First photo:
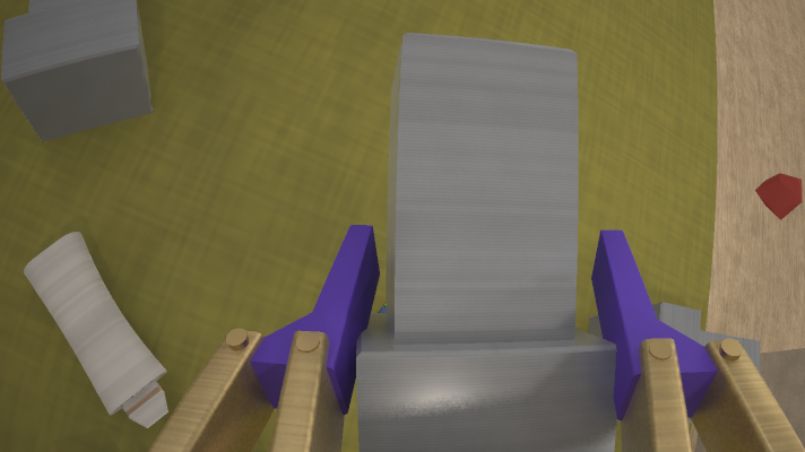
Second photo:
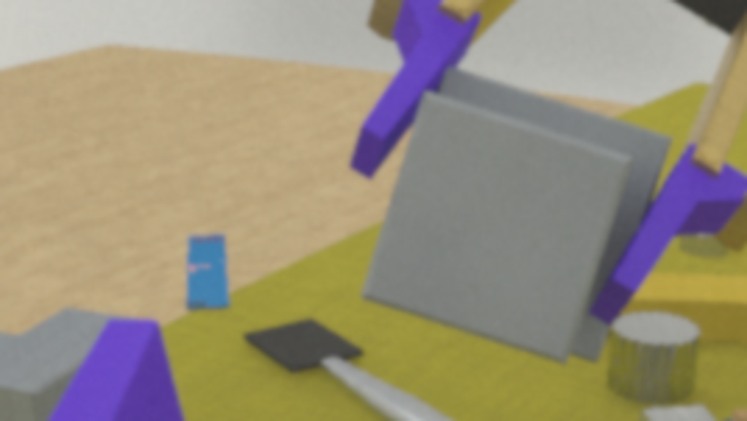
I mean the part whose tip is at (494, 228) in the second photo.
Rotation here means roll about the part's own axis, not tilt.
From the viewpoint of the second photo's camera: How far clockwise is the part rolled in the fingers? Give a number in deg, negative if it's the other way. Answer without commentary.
-13
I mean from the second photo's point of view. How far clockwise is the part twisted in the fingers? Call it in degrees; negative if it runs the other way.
-13
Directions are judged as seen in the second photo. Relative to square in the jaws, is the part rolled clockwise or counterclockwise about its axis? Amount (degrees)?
counterclockwise, 13°
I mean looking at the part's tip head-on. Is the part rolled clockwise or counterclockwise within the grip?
counterclockwise
